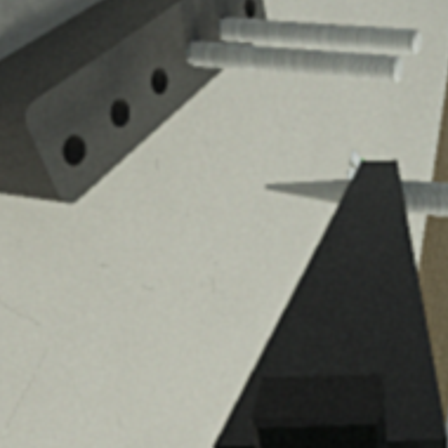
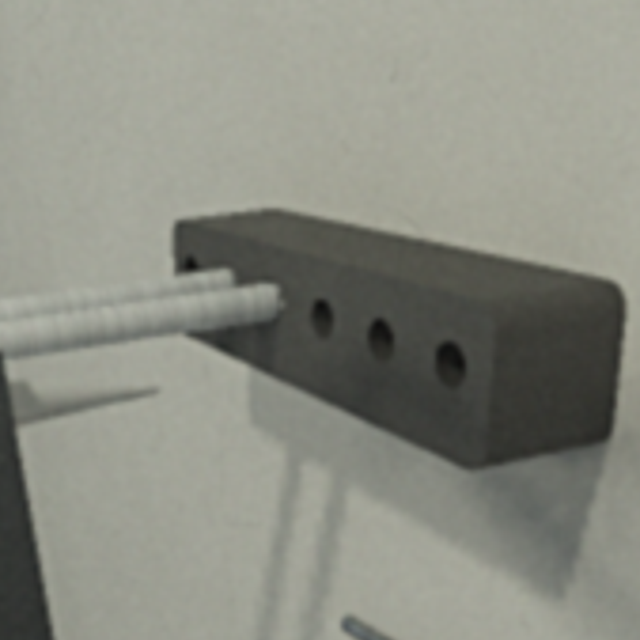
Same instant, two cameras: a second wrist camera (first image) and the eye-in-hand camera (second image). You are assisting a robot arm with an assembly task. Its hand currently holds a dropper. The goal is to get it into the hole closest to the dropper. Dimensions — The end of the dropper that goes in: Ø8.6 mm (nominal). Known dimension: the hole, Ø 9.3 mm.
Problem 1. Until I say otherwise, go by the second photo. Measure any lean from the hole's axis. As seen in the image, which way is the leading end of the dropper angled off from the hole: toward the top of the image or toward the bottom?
bottom
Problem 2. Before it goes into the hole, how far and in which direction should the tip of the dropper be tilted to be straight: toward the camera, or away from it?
6° away from the camera
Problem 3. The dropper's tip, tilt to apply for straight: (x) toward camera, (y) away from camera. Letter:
y
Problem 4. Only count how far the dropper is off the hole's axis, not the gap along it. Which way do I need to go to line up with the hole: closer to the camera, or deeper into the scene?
Deeper into the scene.
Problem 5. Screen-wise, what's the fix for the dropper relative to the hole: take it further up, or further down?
Take it further down on the screen.
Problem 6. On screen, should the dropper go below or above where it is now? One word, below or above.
below
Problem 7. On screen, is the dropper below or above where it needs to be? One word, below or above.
above
